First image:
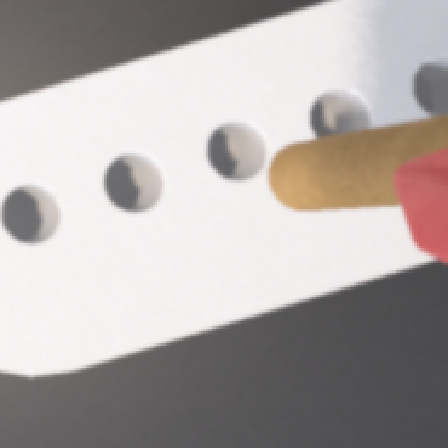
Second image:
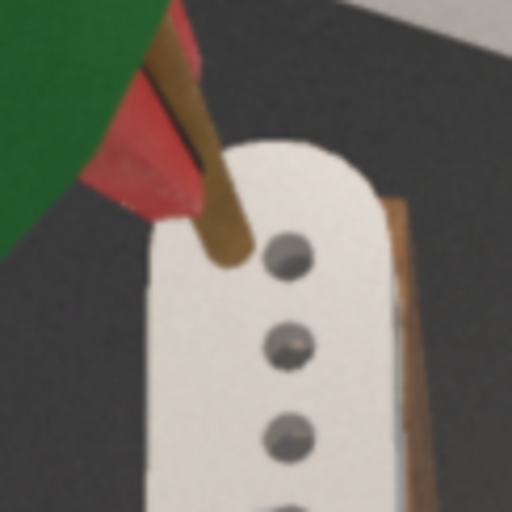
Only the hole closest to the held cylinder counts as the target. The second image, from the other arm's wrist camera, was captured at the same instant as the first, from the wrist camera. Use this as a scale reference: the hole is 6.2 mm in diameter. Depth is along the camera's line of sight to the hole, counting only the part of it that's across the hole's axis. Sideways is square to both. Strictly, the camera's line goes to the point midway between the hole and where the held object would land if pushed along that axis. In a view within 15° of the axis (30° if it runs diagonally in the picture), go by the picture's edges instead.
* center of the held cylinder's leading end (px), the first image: (303, 176)
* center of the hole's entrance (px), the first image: (134, 182)
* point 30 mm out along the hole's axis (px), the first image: (277, 153)
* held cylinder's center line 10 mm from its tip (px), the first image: (379, 167)
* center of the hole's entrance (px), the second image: (289, 346)
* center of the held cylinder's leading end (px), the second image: (229, 244)
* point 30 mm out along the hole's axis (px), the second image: (252, 242)
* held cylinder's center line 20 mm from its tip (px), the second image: (193, 157)
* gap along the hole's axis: 31 mm
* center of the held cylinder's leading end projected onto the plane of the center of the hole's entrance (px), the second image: (270, 352)
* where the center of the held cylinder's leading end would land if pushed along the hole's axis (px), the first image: (147, 200)
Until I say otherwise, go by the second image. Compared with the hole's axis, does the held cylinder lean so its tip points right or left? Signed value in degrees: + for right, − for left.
1
